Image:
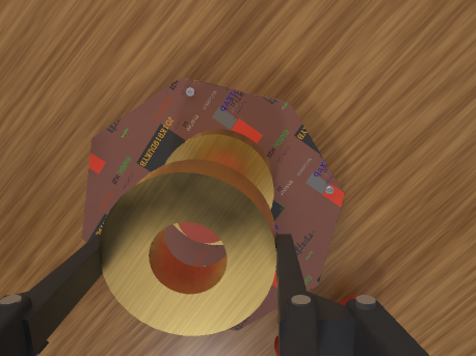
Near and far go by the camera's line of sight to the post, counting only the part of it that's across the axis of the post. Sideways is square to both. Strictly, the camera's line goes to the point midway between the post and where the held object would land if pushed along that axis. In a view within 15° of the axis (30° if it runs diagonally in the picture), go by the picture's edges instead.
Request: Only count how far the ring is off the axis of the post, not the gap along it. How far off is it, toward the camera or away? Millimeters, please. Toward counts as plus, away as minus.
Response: -0.9 mm
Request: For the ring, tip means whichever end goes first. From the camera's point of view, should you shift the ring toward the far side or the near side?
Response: The near side
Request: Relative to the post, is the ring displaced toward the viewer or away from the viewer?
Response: Away from the viewer
